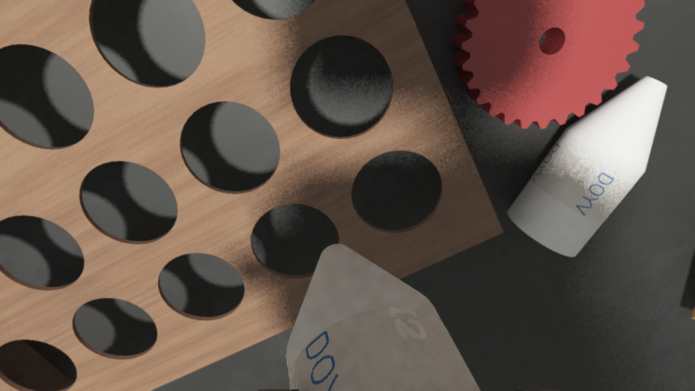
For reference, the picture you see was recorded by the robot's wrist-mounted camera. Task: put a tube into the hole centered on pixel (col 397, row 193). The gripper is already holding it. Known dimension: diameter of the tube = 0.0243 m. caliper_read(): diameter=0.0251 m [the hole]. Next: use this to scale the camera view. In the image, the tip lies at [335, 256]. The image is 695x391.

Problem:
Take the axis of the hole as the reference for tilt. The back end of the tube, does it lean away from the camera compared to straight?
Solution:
Yes
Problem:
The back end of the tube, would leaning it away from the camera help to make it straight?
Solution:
No
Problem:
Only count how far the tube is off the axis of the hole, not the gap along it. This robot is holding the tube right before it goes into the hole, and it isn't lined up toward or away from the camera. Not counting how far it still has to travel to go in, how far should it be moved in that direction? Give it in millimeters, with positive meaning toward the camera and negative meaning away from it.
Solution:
-7.5 mm
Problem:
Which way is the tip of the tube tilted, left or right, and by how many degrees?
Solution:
Left, 9 degrees
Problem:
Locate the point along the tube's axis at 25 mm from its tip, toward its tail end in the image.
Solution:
[370, 360]
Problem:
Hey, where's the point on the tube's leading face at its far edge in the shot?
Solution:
[338, 267]
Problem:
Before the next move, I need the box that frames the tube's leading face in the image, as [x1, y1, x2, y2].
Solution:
[320, 243, 350, 268]
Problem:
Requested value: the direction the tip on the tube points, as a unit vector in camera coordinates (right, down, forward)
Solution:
[-0.23, -0.50, 0.83]
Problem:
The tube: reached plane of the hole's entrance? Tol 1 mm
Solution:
No
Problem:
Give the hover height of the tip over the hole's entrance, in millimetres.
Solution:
35.0 mm
